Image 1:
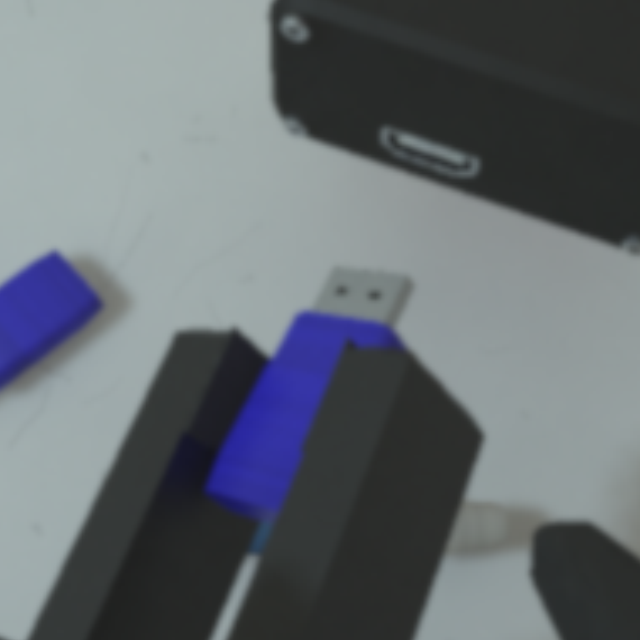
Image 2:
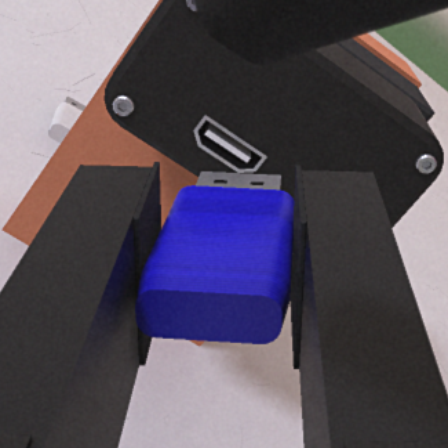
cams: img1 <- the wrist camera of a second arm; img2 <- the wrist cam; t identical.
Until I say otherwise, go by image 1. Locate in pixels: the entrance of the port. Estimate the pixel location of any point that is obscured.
(428, 154)
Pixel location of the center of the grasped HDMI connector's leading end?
(377, 278)
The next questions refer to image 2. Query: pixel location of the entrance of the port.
(227, 147)
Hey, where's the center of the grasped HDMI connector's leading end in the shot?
(241, 184)
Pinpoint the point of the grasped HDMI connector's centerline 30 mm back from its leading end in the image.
(218, 276)
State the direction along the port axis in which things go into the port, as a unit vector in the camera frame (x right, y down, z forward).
[-0.01, -0.33, 0.94]
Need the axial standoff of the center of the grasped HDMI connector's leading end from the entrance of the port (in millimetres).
27 mm
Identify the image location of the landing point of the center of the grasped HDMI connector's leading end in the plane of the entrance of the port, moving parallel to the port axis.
(245, 128)
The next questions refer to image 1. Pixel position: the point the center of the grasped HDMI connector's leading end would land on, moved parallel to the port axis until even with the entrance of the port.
(436, 136)
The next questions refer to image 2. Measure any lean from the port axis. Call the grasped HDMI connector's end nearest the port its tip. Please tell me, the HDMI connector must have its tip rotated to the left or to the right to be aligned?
To the left.
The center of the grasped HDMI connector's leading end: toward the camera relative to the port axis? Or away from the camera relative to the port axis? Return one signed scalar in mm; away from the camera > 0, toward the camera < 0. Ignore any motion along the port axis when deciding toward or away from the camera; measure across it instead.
-5
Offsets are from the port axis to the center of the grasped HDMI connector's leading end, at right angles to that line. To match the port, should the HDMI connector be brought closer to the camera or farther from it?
Farther
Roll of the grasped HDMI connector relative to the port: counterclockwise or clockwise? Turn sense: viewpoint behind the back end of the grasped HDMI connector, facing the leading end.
Counterclockwise
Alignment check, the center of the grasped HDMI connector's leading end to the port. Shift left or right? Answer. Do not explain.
Left
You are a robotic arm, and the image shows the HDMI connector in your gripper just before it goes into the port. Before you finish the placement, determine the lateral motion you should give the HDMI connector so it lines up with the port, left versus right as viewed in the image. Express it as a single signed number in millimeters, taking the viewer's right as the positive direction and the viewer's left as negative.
-3 mm
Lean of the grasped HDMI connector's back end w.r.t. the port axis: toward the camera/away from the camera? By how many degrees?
Toward, 2°
